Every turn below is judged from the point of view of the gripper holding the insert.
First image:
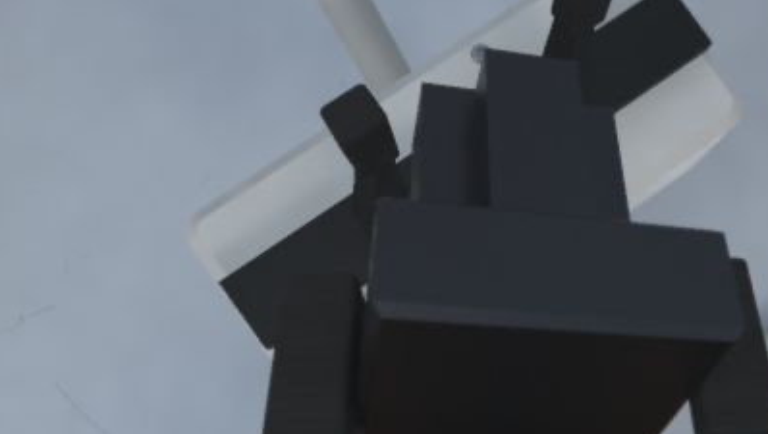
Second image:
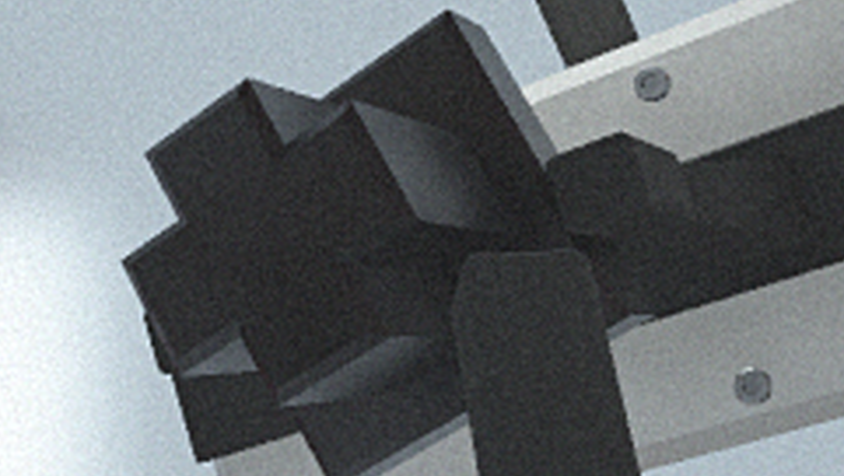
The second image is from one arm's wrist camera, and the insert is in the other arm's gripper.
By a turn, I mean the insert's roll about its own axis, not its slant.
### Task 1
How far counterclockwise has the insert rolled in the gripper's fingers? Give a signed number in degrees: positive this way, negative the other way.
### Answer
-12.8
